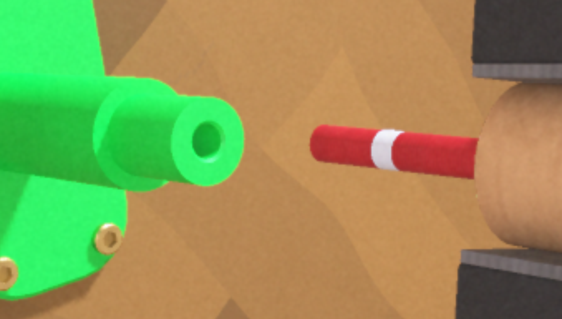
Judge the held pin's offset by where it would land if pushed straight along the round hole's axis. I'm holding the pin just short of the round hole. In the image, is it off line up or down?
up
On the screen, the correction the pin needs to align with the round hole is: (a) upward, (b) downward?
(b) downward
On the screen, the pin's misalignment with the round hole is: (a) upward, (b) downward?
(a) upward
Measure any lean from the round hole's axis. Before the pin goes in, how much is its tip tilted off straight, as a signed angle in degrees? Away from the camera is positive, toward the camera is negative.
-5°
